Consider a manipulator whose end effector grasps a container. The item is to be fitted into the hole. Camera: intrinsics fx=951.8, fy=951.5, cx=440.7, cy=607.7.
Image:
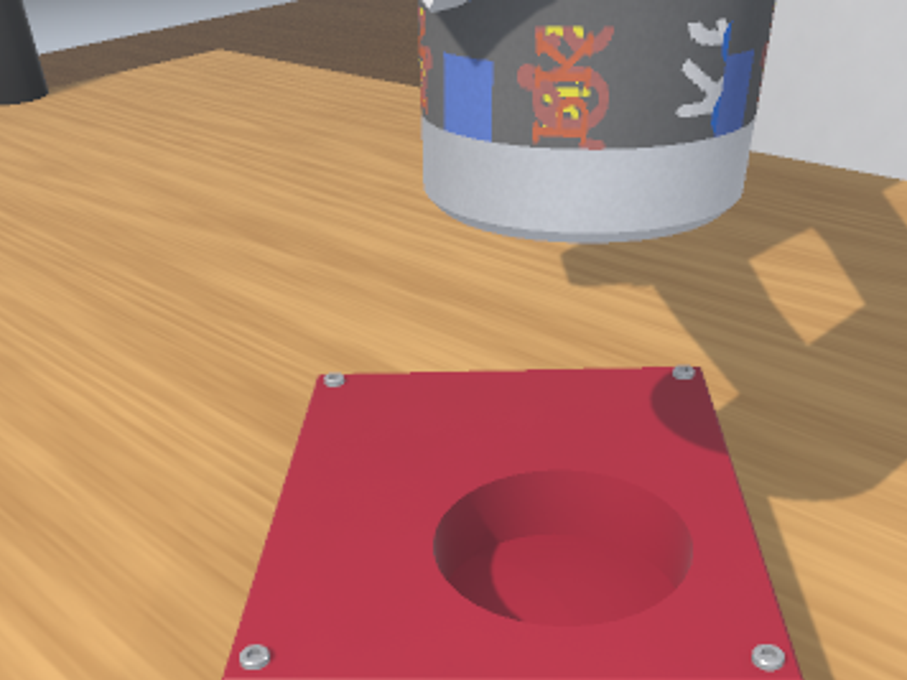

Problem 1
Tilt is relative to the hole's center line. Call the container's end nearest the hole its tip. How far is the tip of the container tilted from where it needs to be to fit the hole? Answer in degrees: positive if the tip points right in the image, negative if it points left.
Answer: -2°
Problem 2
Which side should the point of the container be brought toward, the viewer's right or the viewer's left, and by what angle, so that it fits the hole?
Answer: The viewer's right, 2°
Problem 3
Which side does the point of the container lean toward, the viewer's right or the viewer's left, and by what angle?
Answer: The viewer's left, 2°
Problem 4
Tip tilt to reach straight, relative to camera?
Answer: 2° away from the camera.
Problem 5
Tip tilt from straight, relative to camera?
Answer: 2° toward the camera.
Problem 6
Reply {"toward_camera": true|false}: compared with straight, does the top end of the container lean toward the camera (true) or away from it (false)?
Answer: {"toward_camera": false}
